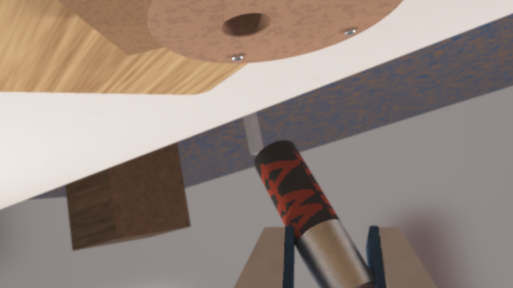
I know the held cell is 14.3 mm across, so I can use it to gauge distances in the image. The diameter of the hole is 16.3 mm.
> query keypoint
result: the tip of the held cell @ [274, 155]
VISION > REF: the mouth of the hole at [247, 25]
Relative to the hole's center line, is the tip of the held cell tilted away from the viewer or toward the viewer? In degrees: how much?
Away, 26°
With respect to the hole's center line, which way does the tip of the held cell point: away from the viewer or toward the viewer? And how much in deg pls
Away, 26°
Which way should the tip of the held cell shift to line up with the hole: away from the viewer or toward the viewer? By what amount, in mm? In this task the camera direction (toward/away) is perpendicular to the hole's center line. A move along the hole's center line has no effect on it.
Toward, 3.4 mm
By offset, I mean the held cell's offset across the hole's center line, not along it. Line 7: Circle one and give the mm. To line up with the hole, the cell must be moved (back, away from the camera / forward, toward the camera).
Forward, toward the camera, 3.4 mm
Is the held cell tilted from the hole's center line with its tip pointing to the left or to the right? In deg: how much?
Left, 14°
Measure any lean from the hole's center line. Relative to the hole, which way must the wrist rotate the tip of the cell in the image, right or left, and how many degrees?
Right, 14 degrees
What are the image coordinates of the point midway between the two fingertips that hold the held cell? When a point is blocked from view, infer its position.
[330, 236]
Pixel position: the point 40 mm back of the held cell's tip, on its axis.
[335, 264]
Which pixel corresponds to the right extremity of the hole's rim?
[271, 21]
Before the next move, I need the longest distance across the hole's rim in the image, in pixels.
50 px
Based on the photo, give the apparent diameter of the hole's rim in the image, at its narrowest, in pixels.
21 px
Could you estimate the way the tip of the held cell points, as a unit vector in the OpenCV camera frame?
[-0.44, -0.68, 0.58]
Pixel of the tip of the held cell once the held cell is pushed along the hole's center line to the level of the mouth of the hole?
[248, 29]
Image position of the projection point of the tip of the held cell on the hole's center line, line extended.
[273, 153]
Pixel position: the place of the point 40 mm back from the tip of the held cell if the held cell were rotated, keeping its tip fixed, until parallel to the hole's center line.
[301, 285]
